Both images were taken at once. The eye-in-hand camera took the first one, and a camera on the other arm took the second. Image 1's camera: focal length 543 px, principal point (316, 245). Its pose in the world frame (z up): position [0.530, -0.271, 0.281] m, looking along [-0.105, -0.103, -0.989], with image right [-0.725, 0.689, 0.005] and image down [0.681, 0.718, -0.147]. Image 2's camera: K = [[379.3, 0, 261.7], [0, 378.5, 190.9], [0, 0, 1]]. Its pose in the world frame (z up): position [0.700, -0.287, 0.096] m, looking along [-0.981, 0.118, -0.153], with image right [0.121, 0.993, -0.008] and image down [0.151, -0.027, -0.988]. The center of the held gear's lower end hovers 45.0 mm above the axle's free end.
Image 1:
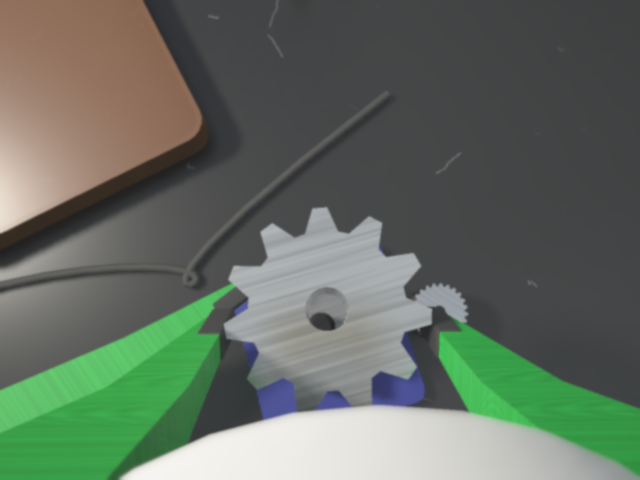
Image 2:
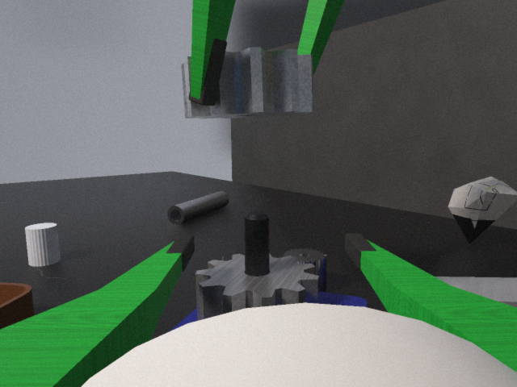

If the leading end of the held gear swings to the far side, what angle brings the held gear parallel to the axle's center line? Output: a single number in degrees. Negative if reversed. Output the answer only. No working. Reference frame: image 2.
0
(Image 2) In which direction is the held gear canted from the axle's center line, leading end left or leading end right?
right
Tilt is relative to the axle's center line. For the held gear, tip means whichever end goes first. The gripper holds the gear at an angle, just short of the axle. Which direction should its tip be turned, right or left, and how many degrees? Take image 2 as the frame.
Left, 2 degrees
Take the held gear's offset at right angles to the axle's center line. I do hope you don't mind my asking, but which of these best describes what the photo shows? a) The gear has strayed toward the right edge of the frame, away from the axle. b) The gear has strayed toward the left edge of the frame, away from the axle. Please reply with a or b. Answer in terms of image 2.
b
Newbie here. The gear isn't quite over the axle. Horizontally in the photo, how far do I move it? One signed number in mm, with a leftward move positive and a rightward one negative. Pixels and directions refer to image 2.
-2.7 mm
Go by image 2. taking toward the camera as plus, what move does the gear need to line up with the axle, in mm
+3.7 mm
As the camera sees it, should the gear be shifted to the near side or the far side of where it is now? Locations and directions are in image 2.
the near side
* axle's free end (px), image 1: (321, 326)
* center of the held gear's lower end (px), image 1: (327, 313)
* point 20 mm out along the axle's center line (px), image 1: (322, 326)
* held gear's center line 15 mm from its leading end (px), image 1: (327, 310)
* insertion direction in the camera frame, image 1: [-0.01, 0.15, 0.99]
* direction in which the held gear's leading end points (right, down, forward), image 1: [0.02, 0.17, 0.99]
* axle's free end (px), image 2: (256, 213)
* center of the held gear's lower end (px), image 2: (249, 115)
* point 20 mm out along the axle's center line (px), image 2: (256, 170)
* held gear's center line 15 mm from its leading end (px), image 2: (248, 81)
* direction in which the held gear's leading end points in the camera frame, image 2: [0.04, 0.99, 0.16]
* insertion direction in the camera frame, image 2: [0.01, 0.99, 0.15]
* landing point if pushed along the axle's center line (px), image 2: (250, 211)
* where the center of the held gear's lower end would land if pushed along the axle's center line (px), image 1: (324, 315)
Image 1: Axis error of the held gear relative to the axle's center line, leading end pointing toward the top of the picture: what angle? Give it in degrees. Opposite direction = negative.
-1
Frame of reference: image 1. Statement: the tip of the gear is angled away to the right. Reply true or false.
true
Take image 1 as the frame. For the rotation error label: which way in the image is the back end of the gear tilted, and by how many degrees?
Left, 2°
